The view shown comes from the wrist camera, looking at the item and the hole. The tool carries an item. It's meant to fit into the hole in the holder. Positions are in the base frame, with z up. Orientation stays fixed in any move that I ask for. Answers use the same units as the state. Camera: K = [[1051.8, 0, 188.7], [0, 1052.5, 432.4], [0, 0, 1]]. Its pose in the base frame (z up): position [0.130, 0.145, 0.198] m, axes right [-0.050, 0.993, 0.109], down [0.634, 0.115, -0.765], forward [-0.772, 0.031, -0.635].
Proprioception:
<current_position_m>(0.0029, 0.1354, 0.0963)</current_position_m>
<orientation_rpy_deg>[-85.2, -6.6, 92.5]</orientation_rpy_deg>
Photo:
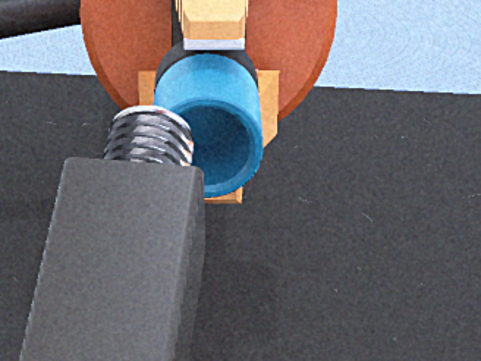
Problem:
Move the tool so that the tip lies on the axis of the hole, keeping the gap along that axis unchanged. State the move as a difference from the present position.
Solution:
(-0.0011, 0.0109, -0.0065)
